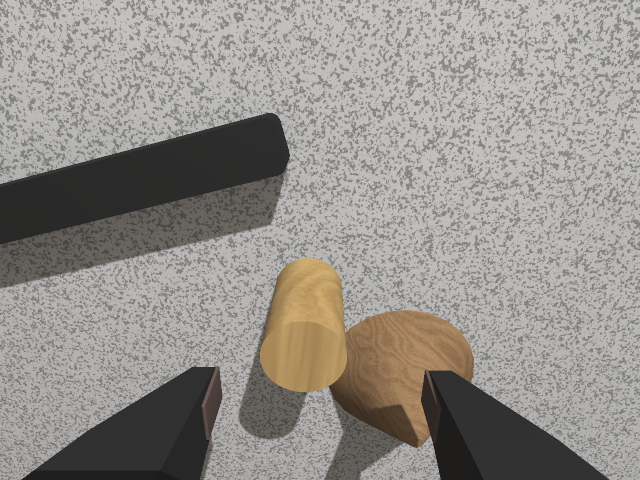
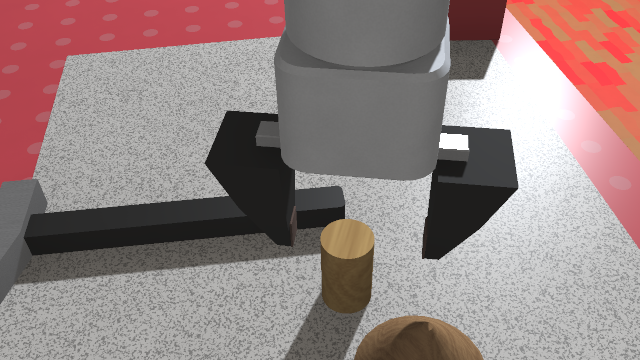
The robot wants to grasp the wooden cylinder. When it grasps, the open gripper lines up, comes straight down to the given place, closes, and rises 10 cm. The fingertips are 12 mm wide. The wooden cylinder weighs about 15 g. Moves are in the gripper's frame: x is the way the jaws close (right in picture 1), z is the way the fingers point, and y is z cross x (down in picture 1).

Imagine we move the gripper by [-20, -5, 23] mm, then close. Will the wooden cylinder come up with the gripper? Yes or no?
Yes
